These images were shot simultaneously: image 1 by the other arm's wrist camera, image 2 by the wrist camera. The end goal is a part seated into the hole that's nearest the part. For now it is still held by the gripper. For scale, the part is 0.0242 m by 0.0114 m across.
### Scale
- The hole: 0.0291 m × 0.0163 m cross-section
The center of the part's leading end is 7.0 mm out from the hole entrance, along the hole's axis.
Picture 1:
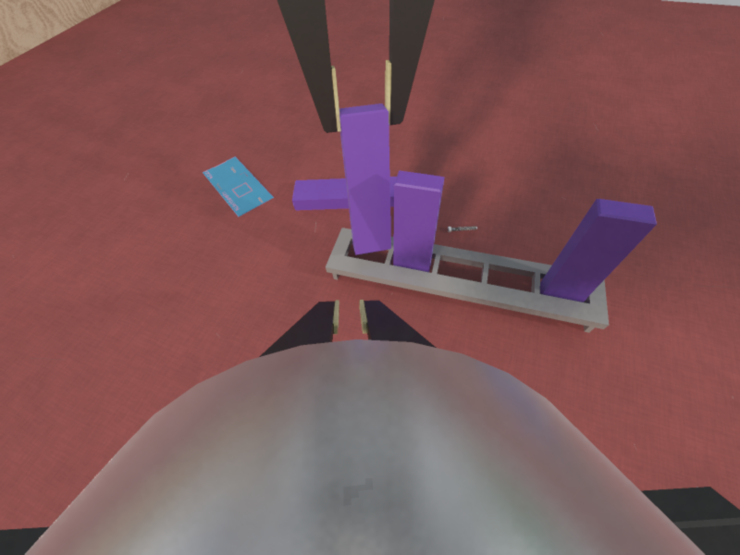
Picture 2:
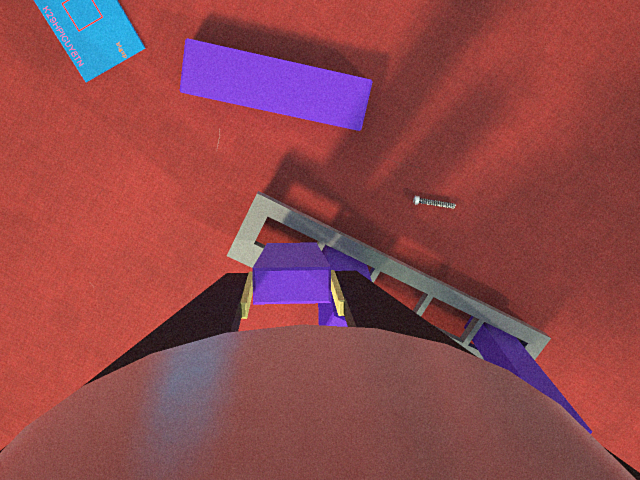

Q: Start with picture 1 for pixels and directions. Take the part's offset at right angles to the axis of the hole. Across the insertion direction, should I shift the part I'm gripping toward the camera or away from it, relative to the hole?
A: I should shift it away from the camera.
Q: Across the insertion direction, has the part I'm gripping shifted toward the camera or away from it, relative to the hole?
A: It has shifted toward the camera.
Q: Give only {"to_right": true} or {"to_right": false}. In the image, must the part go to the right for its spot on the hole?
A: {"to_right": false}
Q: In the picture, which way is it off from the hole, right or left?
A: right
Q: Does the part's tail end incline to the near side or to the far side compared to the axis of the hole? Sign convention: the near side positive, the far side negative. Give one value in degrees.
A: -14
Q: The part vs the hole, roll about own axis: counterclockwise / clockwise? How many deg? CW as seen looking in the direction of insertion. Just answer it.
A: counterclockwise, 27°
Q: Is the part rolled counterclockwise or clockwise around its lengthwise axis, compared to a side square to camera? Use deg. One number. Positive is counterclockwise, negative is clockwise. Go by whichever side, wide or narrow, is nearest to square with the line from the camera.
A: 9
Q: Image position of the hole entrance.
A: x=367, y=250
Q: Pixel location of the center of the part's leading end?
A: x=371, y=247
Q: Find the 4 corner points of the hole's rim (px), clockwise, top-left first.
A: x=351, y=238, x=390, y=245, x=384, y=263, x=344, y=255
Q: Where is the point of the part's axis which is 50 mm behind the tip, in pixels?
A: x=367, y=179
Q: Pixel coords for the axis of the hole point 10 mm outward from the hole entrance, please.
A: x=366, y=241
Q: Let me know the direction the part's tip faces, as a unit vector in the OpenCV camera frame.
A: [0.06, 0.73, 0.68]
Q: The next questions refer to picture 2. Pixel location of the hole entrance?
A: x=286, y=242
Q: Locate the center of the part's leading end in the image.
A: x=291, y=254
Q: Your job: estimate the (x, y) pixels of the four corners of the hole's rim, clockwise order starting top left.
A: x=267, y=216, x=319, y=241, x=305, y=268, x=253, y=244
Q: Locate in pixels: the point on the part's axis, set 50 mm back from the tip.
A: x=292, y=268
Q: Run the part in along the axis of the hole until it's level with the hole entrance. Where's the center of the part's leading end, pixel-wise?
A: x=292, y=249
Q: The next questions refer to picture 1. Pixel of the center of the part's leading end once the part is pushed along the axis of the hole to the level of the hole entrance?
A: x=372, y=253
